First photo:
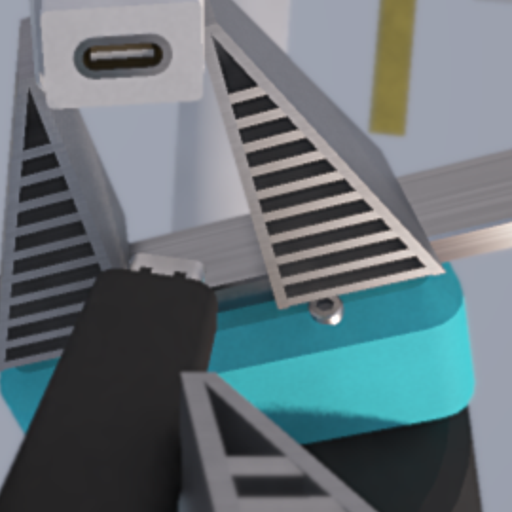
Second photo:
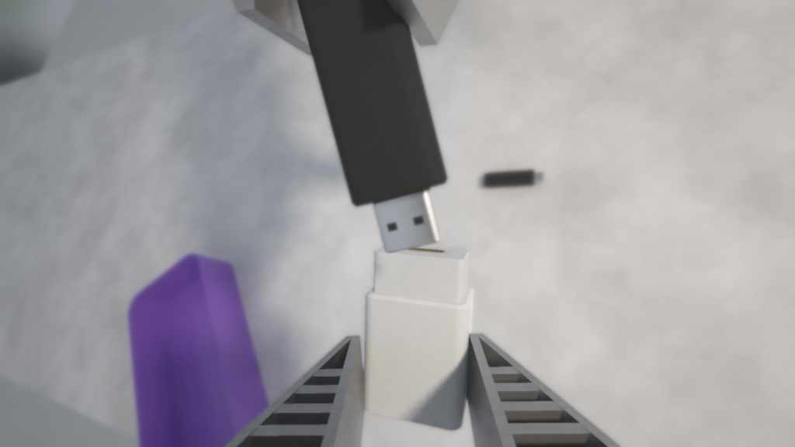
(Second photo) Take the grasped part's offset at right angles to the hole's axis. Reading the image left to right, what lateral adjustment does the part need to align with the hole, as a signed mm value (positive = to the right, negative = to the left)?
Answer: +1 mm
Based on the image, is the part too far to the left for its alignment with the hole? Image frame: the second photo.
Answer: Yes
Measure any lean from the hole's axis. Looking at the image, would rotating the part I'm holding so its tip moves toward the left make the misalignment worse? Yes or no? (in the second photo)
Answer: No
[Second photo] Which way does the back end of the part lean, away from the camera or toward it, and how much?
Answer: Away from the camera, 3.0 degrees.
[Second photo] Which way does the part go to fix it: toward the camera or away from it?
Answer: Away from the camera, 23 mm.
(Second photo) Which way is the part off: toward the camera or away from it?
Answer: Toward the camera, 23 mm.
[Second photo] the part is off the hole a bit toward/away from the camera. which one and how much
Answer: toward, 23 mm
